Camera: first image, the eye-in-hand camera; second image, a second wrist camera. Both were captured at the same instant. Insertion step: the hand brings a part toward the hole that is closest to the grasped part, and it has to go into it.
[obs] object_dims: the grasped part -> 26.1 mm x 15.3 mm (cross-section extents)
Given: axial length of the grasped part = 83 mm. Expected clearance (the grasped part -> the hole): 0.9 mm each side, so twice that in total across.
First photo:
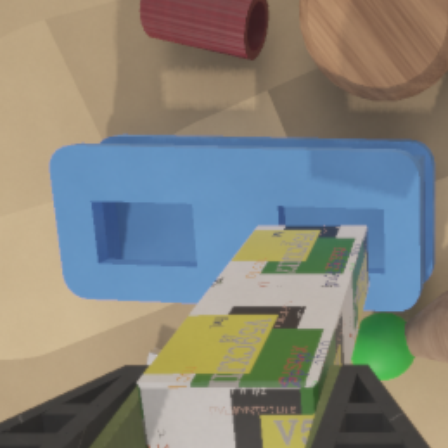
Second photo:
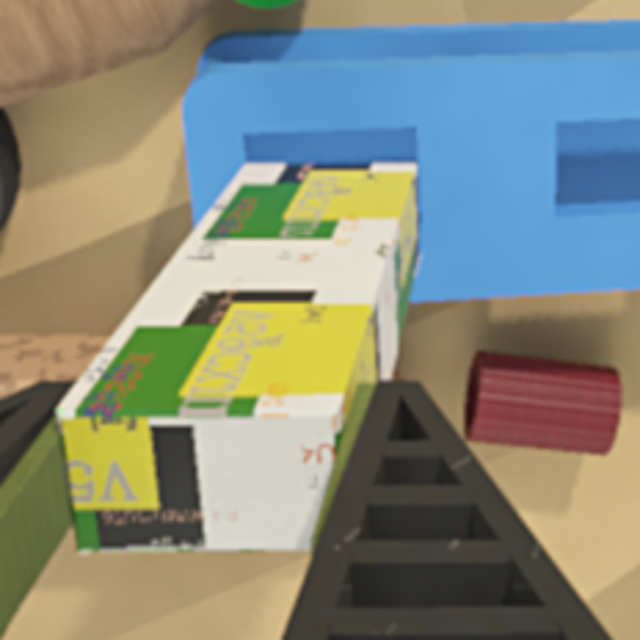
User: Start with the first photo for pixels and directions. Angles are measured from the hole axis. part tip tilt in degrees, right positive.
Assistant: -7.4

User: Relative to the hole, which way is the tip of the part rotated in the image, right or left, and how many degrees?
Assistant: Left, 7.4 degrees

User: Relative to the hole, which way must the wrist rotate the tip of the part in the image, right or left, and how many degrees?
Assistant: Right, 7.4 degrees

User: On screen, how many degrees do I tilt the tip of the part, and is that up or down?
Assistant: 3.8°, down
